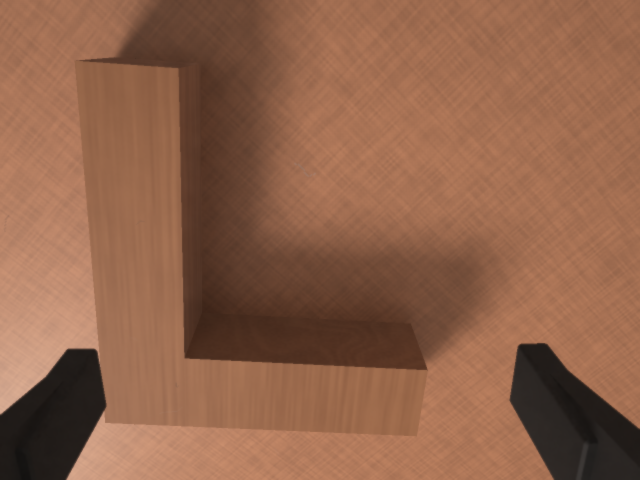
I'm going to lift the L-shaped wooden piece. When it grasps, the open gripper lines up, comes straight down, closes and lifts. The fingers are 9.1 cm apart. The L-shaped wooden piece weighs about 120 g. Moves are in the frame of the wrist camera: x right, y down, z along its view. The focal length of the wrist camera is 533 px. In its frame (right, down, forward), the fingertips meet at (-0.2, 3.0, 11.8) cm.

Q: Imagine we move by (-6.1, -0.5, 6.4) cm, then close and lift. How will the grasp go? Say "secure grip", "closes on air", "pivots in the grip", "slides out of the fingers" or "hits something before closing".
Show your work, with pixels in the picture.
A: Open fingertips: (1, 313) and (268, 310)
Their height above the table: 2.8 cm
Way in: clear.
The fingers overlap it by 0.5 cm from their tips.
Width at the pads: 2.9 cm
Once gripped, the pads press on it head-on.
Weight: about 120 g
Center of mass: (217, 301), 2.3 cm horizontally from the middle of where it's gripped
The pads can hold that.
Answer: secure grip
